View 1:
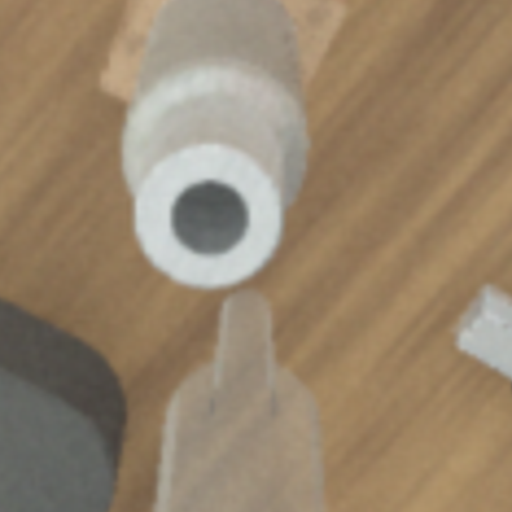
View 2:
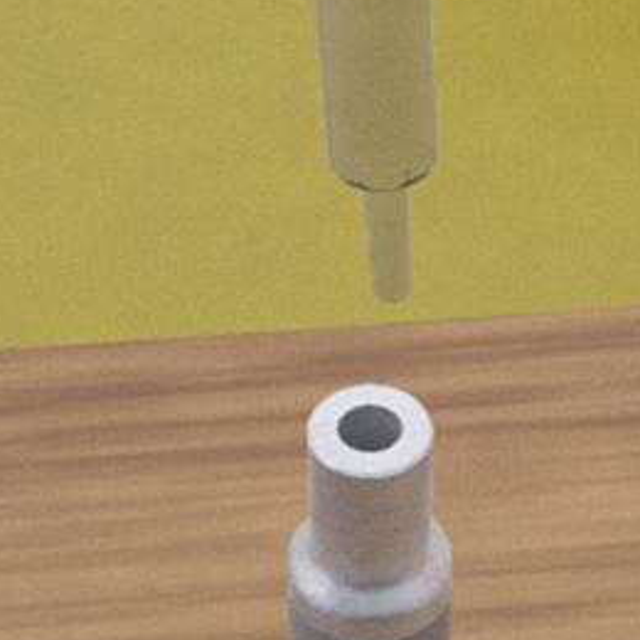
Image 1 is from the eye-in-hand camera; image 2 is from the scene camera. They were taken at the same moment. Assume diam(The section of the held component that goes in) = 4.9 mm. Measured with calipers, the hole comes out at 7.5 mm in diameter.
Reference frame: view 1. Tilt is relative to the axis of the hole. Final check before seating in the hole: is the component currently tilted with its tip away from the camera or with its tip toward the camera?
It is tilted with its tip 4.0° toward the camera.

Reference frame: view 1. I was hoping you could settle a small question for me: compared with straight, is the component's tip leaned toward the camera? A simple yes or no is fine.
Yes

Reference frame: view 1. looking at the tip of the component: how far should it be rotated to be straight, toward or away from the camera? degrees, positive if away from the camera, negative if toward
+4.0°

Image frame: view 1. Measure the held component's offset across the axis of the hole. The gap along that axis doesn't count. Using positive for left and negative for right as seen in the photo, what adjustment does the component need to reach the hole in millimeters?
+3.5 mm

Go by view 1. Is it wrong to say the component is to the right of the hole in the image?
No

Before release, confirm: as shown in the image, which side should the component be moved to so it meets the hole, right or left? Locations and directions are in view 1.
Left
